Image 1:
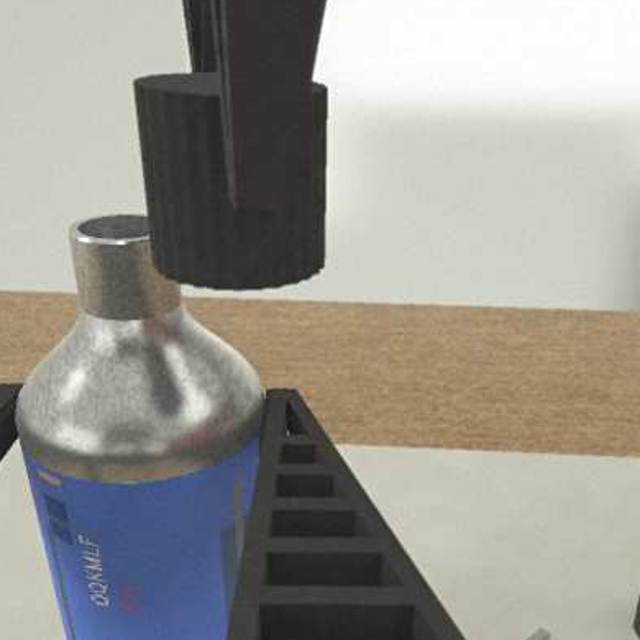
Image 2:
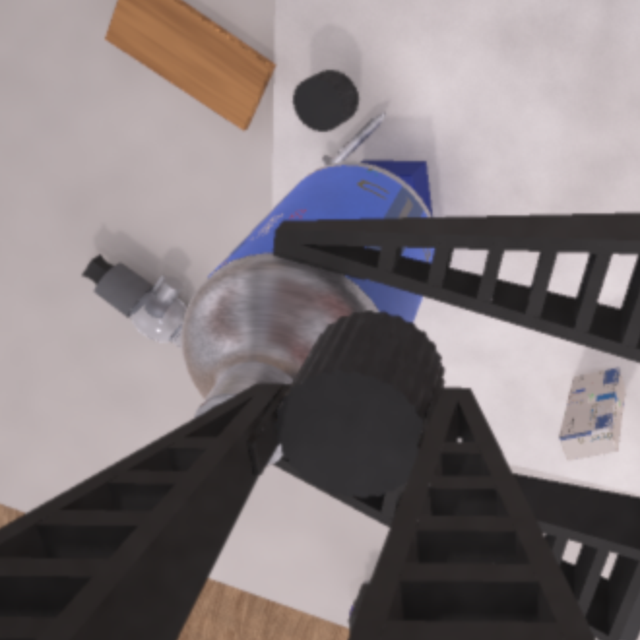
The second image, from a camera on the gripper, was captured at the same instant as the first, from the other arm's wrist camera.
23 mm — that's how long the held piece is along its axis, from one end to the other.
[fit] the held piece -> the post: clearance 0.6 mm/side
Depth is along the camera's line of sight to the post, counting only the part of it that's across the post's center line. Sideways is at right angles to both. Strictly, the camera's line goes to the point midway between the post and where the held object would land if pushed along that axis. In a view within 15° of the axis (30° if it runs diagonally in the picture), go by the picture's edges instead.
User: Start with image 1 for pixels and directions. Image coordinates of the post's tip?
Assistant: x=122, y=226
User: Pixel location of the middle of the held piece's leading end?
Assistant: x=240, y=261
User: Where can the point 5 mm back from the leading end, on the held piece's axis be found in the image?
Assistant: x=238, y=226
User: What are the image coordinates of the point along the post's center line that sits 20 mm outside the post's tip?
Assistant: x=106, y=98
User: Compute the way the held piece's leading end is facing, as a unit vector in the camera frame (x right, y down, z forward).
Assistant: [-0.05, 0.85, 0.53]
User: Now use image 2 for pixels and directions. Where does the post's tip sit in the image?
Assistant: x=239, y=433
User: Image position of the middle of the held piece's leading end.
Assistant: x=379, y=371
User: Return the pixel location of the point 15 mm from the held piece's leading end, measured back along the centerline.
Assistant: x=362, y=411
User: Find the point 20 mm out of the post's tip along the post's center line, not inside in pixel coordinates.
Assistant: x=202, y=493
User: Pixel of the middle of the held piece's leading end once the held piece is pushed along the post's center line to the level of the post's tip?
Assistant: x=381, y=364
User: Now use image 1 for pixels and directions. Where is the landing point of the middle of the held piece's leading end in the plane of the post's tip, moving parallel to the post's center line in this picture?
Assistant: x=241, y=278
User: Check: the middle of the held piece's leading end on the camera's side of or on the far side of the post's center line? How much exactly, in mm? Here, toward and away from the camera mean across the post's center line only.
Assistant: 28 mm to the camera's side
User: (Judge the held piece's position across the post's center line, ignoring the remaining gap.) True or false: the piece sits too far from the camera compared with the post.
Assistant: False
